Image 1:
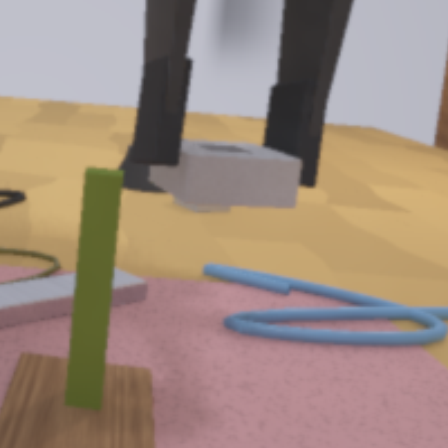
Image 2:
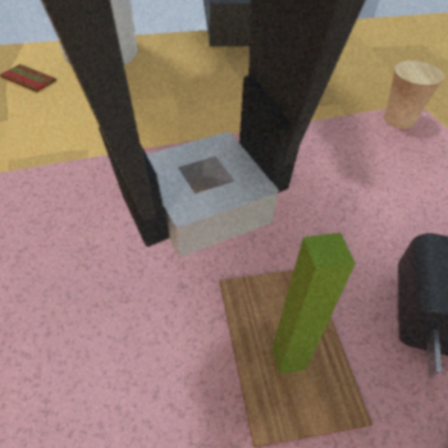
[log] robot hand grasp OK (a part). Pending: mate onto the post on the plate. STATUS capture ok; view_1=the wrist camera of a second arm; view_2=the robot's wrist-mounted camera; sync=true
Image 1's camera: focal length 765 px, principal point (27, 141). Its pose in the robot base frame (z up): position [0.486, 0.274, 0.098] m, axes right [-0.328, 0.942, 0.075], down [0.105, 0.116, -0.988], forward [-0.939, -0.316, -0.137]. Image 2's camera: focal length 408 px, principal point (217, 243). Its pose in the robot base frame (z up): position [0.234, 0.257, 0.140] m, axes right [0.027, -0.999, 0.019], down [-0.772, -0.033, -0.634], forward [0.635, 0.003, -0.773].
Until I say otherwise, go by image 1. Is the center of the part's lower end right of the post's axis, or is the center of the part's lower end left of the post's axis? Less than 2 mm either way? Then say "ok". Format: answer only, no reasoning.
right

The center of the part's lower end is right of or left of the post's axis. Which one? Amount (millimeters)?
right, 27.6 mm

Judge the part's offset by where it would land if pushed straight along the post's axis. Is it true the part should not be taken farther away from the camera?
No

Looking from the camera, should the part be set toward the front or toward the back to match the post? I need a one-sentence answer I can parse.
It should be set toward the back.

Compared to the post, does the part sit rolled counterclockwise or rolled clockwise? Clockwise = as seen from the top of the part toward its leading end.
counterclockwise

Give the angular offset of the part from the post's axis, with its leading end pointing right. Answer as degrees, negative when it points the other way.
0

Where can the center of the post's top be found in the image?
(104, 171)

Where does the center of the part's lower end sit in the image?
(218, 193)

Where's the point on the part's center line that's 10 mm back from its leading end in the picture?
(223, 150)

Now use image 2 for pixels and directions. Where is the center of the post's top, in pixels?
(328, 249)

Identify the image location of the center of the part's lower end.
(205, 205)

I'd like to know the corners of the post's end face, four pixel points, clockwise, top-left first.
(303, 236), (340, 232), (355, 263), (315, 268)

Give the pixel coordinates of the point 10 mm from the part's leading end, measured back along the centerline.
(205, 175)

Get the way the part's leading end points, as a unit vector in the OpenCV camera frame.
[-0.02, 0.63, 0.77]

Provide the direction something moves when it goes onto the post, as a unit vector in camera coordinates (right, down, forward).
[-0.02, 0.63, 0.77]

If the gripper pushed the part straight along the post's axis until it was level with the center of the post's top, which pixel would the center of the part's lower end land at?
(205, 206)

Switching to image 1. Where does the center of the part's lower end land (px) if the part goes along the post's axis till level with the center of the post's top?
(218, 196)
